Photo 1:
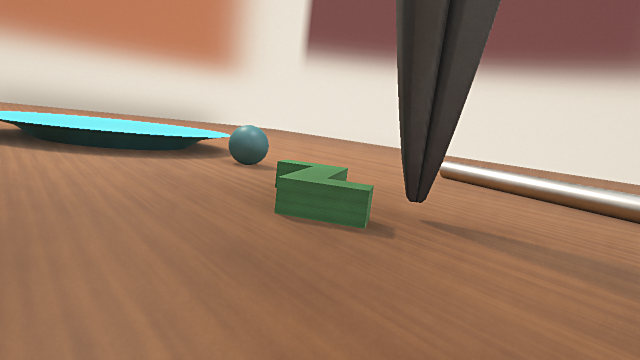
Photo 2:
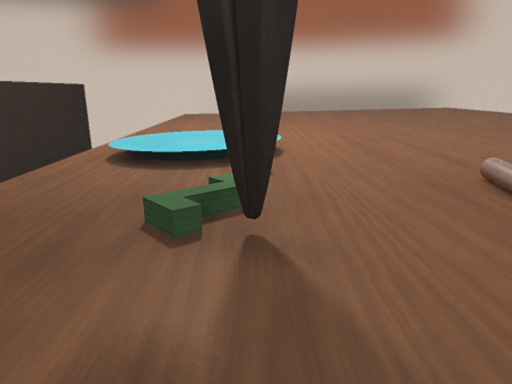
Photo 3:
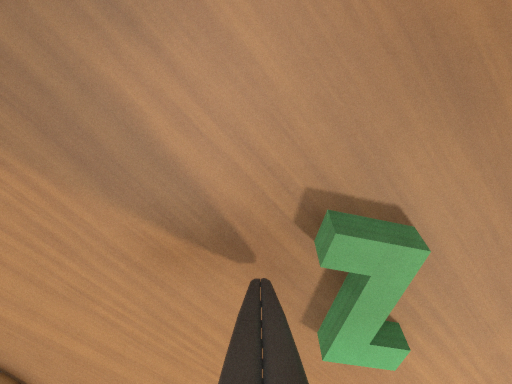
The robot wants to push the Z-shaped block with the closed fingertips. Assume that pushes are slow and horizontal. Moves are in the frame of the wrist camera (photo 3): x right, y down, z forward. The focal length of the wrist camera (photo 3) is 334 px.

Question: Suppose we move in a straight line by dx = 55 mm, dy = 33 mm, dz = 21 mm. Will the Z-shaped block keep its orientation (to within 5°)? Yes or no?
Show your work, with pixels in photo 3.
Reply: The push goes from (260, 281) to (374, 339).
In photo 3, it goes mostly right.
The center of mass is at (364, 298).
The push's line passes below the center of mass.
Pushing right, below the center of mass, turns it counterclockwise.
Answer: No
